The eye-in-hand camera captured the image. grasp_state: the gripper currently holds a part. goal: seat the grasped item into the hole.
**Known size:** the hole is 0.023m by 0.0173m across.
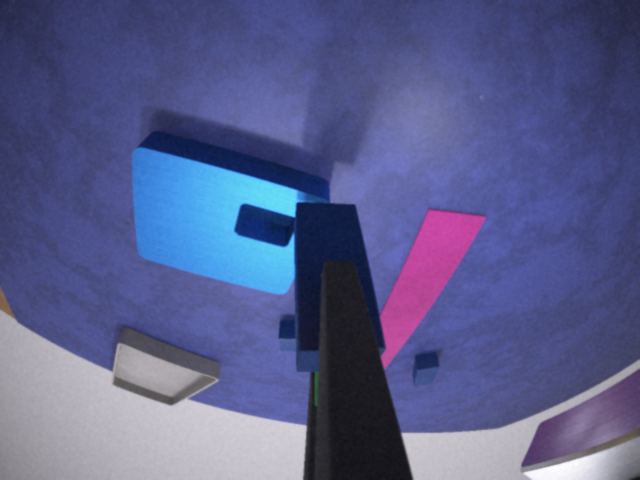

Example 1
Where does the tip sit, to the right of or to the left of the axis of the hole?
Right
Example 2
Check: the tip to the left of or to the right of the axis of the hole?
Right
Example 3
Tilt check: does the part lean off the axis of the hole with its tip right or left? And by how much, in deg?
4 degrees left
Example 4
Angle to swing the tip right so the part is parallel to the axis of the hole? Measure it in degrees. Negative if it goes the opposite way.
4
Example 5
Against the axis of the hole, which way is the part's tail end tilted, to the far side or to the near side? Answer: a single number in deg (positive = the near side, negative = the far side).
-1
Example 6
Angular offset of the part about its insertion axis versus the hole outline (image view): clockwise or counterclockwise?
counterclockwise
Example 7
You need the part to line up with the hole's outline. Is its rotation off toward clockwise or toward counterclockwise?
It's off toward counterclockwise.
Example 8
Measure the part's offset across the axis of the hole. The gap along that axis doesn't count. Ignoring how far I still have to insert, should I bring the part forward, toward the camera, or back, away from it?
I should bring it back.
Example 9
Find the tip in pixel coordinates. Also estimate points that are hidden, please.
x=324, y=219
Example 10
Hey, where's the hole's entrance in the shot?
x=265, y=226
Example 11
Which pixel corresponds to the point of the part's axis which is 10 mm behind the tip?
x=326, y=240
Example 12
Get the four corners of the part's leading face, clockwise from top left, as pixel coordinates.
x=295, y=201, x=356, y=204, x=349, y=234, x=293, y=233
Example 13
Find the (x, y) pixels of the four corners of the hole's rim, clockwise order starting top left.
x=241, y=202, x=299, y=219, x=286, y=248, x=233, y=233
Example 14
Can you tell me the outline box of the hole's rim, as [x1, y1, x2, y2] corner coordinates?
[233, 202, 299, 248]
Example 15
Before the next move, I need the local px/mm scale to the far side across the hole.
1.8
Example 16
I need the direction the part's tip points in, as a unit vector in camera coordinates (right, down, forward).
[-0.06, -0.72, 0.69]
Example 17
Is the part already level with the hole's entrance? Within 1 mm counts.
No
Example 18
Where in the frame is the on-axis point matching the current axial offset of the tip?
x=262, y=243
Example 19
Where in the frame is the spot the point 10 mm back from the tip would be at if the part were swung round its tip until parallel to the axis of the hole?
x=324, y=239
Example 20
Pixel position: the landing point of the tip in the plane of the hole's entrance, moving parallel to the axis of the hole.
x=323, y=202
